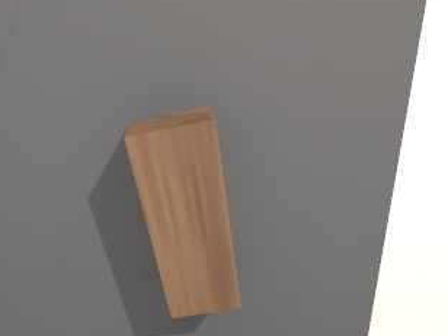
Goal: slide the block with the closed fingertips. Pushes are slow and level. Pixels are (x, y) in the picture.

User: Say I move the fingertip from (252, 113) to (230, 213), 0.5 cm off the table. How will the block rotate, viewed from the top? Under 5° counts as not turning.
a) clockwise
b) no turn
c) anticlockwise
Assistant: b
